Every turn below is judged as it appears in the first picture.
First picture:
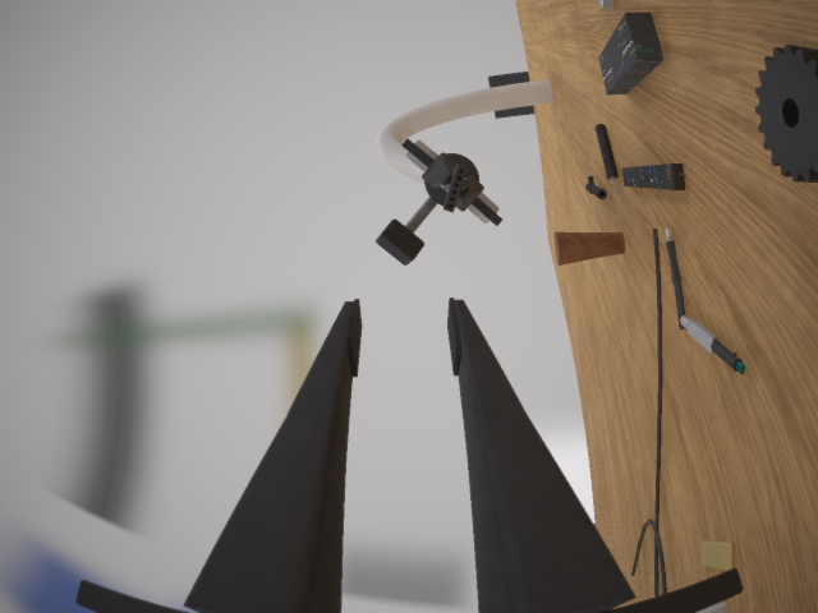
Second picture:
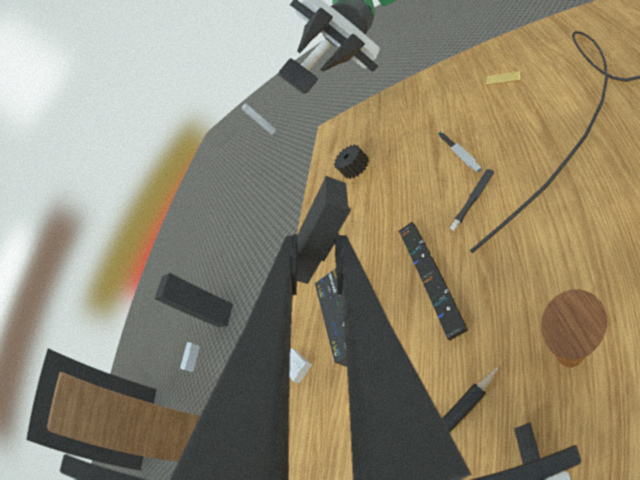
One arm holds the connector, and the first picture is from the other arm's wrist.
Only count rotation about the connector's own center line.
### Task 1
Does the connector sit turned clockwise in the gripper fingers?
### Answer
no
